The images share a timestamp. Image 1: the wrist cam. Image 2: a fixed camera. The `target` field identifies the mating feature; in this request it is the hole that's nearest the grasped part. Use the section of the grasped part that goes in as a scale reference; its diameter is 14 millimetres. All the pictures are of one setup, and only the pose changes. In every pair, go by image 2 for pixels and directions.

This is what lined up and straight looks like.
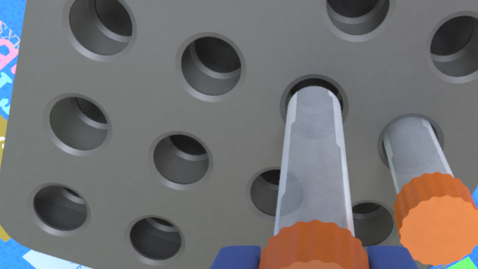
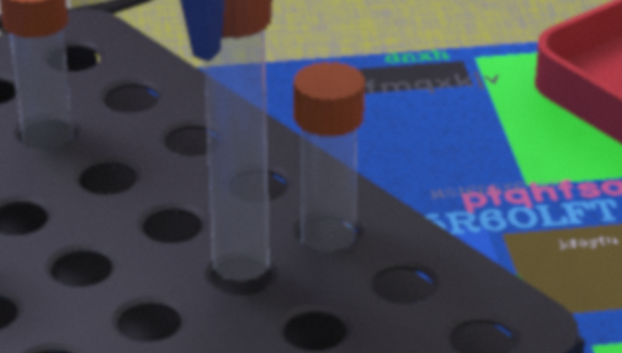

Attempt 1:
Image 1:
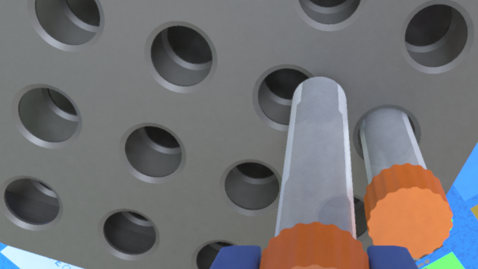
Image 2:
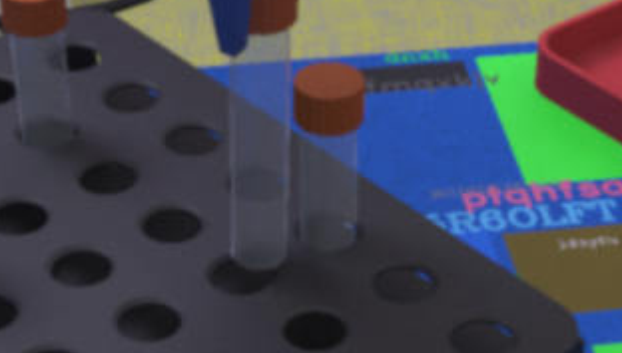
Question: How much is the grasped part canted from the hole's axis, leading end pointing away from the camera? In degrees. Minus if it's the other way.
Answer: +2
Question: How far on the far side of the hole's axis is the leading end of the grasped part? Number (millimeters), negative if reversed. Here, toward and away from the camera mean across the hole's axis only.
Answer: +7.0
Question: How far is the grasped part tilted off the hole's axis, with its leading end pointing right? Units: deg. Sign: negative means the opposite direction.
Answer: -1
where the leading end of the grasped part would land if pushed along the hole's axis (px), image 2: [259, 256]

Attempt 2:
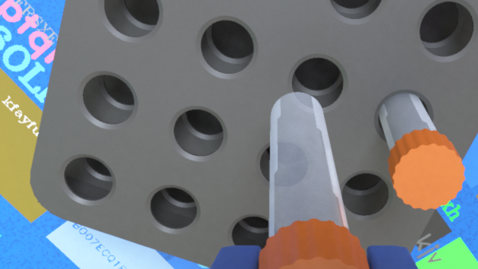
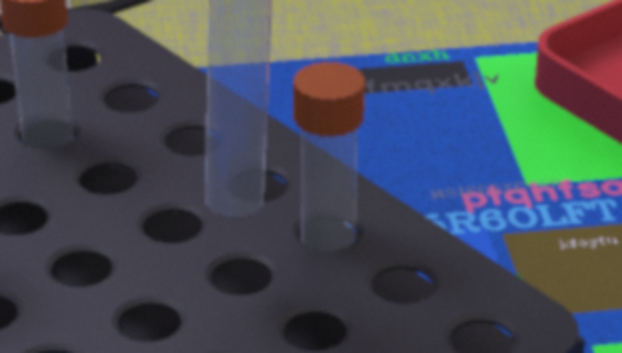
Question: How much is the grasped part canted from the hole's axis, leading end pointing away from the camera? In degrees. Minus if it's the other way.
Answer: -2
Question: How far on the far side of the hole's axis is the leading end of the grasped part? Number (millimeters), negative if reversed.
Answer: -5.8
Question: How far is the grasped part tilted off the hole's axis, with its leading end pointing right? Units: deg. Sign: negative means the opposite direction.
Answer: -3
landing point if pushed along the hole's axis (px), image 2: [236, 287]

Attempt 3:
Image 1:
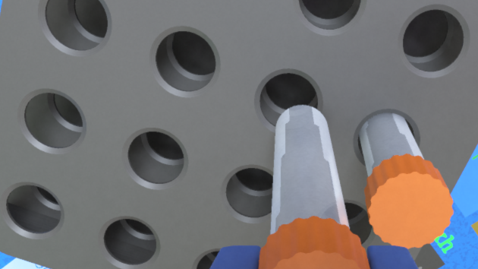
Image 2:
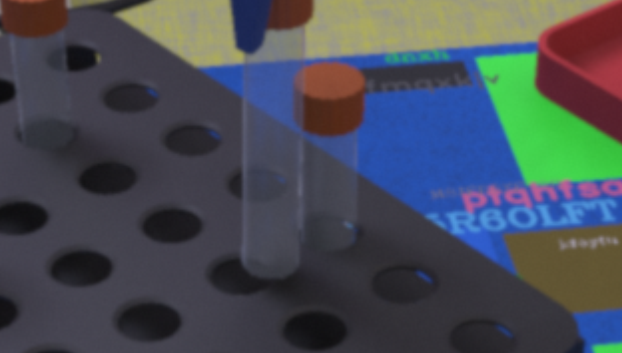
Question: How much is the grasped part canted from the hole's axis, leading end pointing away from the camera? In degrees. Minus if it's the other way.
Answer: -2
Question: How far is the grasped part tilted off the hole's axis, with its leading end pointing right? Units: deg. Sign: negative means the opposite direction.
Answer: -2
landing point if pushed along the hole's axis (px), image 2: [270, 273]

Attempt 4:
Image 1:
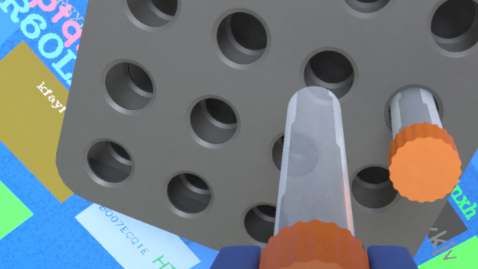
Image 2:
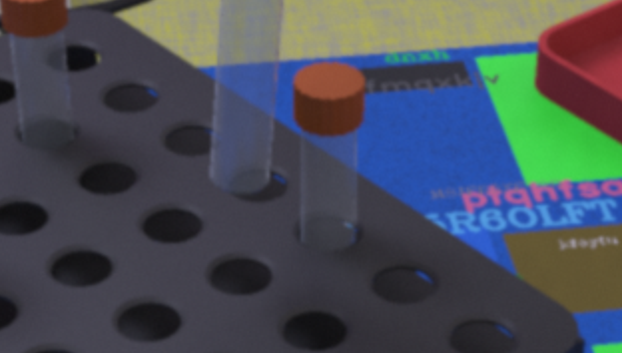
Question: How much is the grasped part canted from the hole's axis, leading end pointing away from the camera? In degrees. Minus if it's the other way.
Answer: -3
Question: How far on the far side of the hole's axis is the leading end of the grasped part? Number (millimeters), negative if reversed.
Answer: -2.3
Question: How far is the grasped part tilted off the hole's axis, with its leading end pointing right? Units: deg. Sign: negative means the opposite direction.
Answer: -5
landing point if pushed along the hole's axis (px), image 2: [242, 278]

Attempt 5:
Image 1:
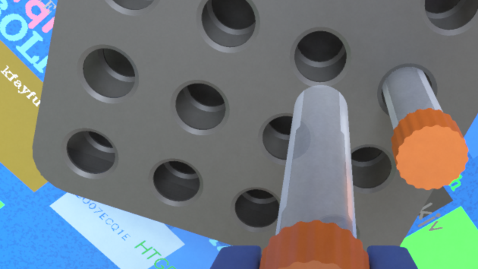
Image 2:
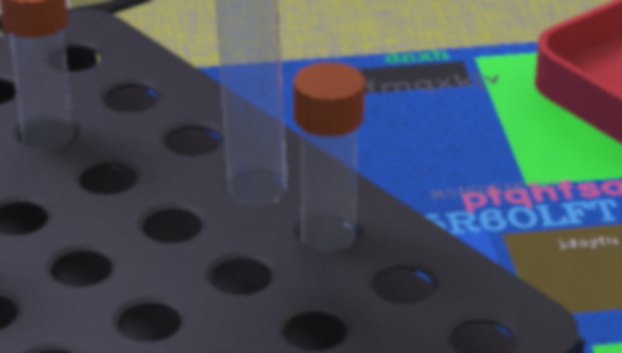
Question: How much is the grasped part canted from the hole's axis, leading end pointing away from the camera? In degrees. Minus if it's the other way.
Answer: +1
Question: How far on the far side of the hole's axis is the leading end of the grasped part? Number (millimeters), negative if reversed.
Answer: -2.8
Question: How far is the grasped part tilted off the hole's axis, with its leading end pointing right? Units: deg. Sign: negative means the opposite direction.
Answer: +2
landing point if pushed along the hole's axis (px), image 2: [259, 279]
